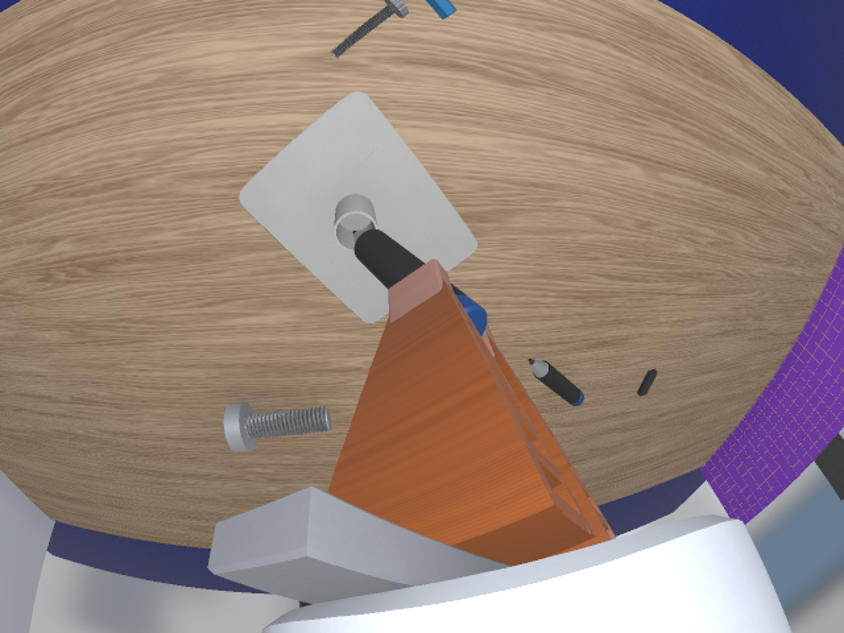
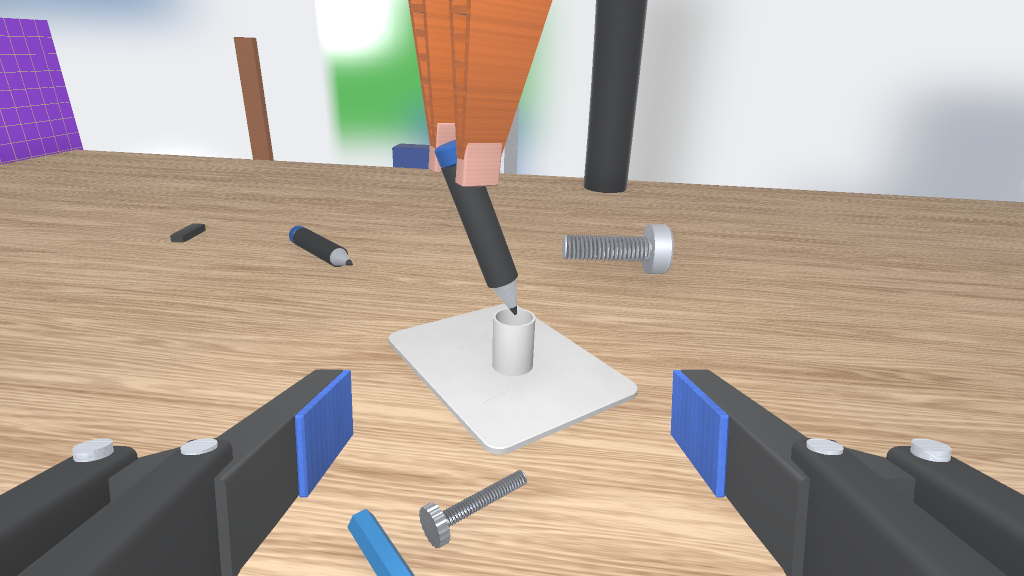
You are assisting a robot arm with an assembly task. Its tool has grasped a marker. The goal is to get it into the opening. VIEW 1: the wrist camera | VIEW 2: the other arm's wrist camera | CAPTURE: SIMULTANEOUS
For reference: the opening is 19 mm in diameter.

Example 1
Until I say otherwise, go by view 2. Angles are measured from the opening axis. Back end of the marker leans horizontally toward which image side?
Left
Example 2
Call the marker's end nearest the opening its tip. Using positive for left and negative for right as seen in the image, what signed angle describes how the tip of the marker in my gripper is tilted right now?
-21°
